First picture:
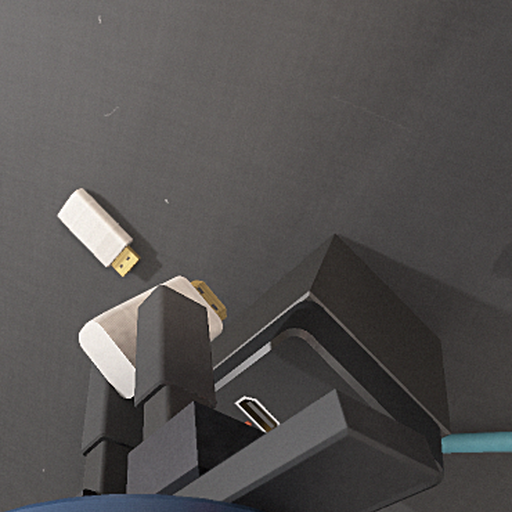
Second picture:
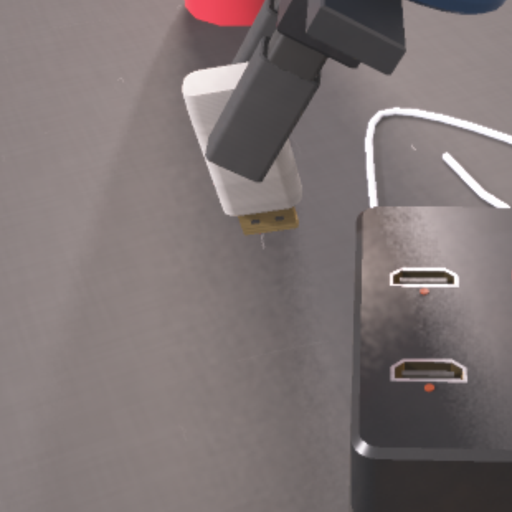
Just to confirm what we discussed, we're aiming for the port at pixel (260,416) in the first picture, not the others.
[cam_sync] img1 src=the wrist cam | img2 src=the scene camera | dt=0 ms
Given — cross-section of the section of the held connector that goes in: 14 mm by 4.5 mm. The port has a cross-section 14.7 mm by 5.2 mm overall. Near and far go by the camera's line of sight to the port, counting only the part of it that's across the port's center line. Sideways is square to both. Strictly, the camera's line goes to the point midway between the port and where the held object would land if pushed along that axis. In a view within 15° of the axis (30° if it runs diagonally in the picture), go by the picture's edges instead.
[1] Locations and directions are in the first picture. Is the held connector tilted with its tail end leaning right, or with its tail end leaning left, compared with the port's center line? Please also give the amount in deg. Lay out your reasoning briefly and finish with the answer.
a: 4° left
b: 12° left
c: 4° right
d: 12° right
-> Tip at (210, 298)
30 mm back along its center line: (149, 335)
If it were straight, that would be at (171, 344)
The difference has a component of 24.1 px left
At about 4.04 px/mm, that's 24.1 / 4.04 = 6.0 mm
Its tail end leans asin(6.0 / 30) = 12° that way, so its tip points right
=> b

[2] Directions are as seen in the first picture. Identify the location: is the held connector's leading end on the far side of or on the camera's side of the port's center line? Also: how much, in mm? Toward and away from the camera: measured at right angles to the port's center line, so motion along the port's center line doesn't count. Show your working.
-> The first picture: tip at (210, 298), port at (260, 416)
The second picture: tip at (271, 226), port at (423, 277)
Let g be the gap along the axis, d the offset away from the first picture's camera, and s the offset to the right in the first picture
s ≈ -30.4 mm
In the first picture it looks -25.2 mm out along the axis: 0.61 g + 0.79 d + 0.12 s = -25.2
In the second picture it looks 10.8 mm out along the axis: 0.77 g - 0.59 d + 0.24 s = 10.8
Solving: g = 1.6 mm, d = -28.5 mm
=> camera's side, 28.5 mm

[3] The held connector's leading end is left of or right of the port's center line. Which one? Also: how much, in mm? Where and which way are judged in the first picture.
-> left, 30.4 mm
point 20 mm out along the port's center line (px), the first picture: (243, 455)
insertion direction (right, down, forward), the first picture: [0.41, -0.43, 0.81]
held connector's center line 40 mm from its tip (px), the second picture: (230, 98)
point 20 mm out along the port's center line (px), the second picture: (427, 209)
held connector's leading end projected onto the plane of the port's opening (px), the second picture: (272, 231)
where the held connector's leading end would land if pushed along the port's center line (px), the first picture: (212, 296)
